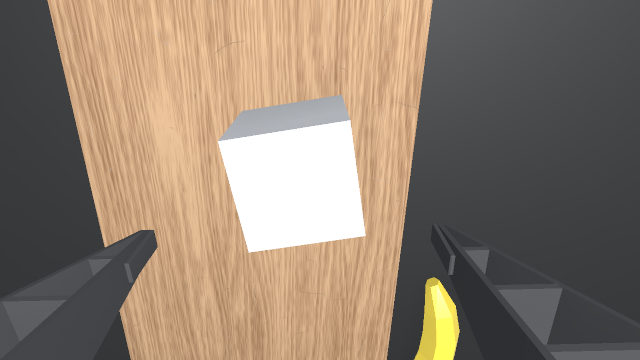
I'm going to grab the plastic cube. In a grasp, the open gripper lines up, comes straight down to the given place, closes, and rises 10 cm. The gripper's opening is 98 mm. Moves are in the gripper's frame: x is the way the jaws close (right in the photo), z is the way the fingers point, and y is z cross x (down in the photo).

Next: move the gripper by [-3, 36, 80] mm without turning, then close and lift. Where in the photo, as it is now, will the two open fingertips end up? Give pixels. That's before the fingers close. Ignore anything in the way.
[215, 218] and [382, 214]

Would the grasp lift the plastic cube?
Yes.

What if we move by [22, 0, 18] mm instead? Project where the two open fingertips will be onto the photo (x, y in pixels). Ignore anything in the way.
[228, 213] and [472, 207]

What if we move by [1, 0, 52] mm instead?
[200, 180] and [404, 175]
